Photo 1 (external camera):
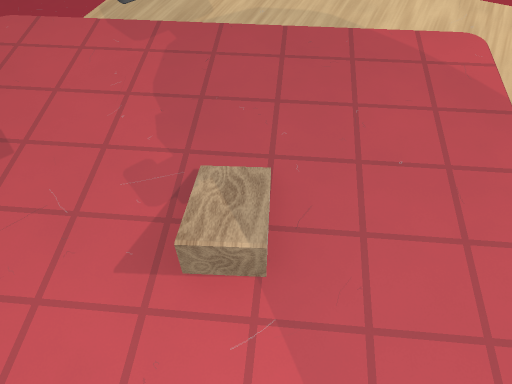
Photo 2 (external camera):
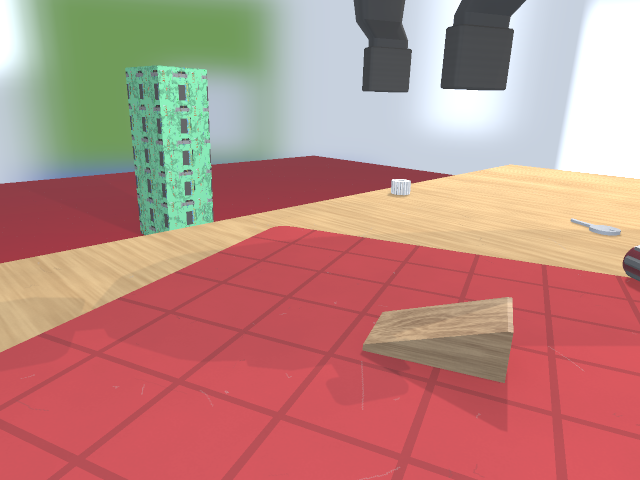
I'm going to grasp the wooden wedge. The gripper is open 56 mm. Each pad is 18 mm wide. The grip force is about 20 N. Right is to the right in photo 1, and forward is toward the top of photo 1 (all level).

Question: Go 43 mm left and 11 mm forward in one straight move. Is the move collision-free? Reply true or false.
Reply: true
